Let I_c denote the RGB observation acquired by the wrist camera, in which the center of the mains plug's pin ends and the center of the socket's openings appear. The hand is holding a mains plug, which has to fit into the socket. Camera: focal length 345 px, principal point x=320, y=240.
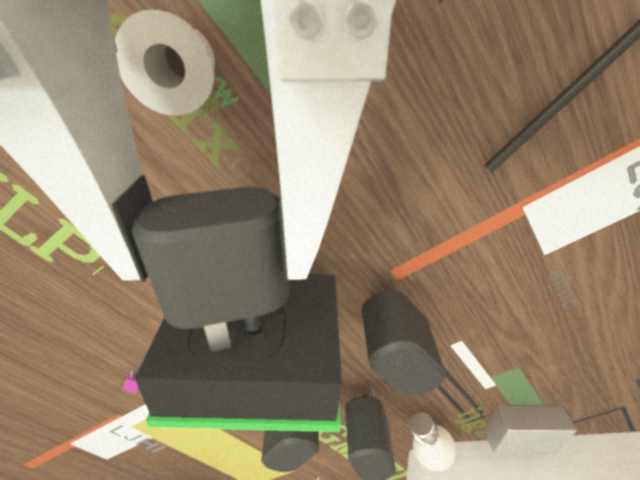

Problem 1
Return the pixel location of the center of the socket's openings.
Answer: x=239, y=327
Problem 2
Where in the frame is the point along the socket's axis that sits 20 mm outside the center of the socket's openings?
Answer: x=234, y=286
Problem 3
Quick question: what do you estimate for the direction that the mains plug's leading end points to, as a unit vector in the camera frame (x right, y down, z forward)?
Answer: [0.00, 0.82, 0.57]
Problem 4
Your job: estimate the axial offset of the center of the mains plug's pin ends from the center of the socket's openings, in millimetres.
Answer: 3.3 mm
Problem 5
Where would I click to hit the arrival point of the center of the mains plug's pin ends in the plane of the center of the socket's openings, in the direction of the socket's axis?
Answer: x=236, y=336
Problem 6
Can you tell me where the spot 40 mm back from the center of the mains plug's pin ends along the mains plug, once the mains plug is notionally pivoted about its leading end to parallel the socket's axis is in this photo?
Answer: x=223, y=233
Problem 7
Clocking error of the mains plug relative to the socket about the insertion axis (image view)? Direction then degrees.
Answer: CCW 15 deg
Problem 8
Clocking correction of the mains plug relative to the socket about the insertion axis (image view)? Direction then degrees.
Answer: CW 15 deg
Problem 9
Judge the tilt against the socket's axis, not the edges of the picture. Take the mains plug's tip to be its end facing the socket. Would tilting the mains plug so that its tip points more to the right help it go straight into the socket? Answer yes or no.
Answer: no
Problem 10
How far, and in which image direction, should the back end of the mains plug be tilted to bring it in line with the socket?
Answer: 3° to the right
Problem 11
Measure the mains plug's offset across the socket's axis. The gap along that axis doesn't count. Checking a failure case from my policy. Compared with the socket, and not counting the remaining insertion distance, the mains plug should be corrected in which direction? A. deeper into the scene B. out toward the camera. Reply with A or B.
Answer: A
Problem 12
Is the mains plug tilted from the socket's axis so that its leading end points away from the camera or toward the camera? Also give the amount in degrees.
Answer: toward, 1 degree
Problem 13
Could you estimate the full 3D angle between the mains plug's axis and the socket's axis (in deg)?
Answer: 3 degrees
